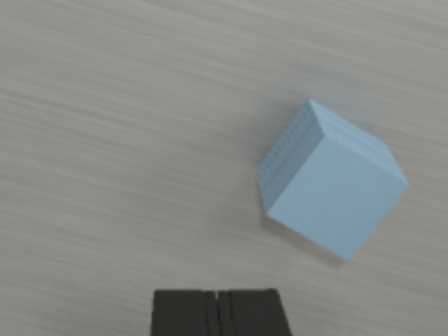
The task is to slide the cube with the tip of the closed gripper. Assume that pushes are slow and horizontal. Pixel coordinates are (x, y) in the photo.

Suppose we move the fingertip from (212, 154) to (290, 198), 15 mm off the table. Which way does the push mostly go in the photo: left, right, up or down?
right

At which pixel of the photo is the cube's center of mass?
(328, 177)

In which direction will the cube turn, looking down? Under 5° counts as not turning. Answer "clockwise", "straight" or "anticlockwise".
anticlockwise
